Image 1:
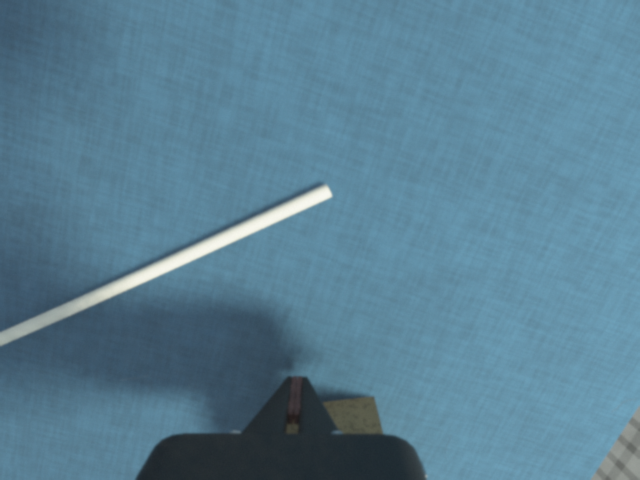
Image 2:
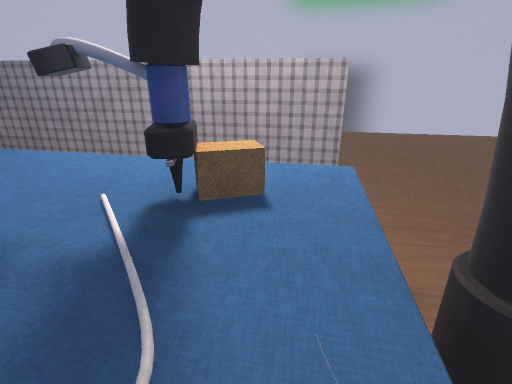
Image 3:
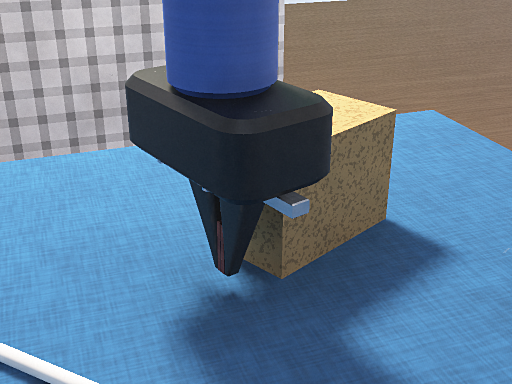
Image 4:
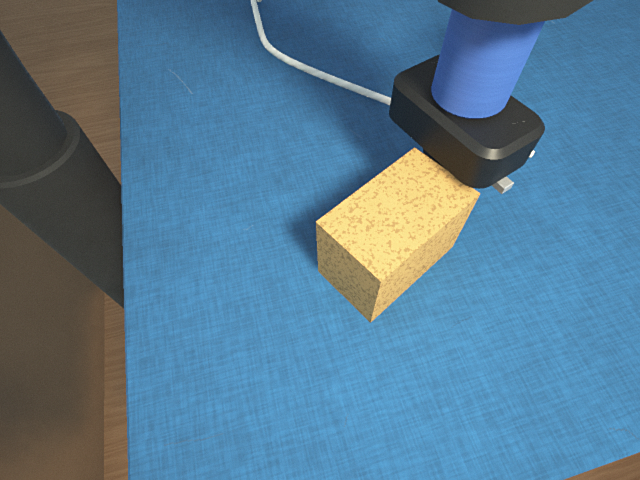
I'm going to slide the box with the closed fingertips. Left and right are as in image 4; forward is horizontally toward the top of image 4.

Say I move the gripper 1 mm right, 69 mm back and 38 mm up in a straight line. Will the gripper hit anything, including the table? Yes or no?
Yes
